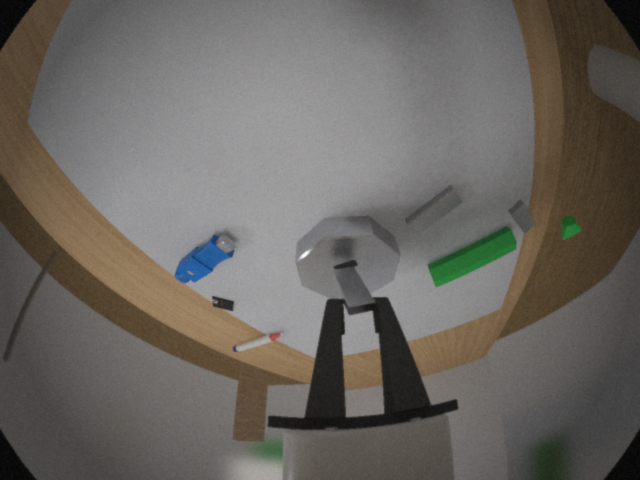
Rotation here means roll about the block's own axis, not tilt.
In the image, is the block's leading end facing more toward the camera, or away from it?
Away
